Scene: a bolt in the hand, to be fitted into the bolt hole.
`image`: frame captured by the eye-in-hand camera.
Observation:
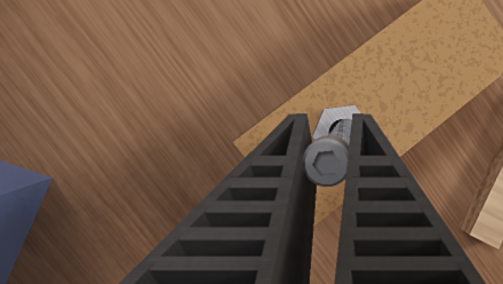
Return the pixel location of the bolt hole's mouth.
(342, 133)

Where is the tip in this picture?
(347, 129)

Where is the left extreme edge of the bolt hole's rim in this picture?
(328, 133)

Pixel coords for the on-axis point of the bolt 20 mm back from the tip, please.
(338, 144)

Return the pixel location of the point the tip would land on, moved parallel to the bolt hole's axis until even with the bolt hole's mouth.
(346, 128)

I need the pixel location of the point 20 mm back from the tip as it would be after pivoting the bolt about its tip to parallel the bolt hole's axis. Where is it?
(361, 133)

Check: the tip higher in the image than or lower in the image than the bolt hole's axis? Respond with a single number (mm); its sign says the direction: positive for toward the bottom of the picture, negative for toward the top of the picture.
-1.0

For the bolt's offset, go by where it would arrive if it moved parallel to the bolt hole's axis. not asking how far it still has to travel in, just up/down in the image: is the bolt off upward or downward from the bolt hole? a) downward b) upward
b

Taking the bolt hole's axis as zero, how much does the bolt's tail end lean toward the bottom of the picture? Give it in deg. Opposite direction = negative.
5.8

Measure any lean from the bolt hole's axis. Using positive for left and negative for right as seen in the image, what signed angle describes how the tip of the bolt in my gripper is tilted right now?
-12.6°
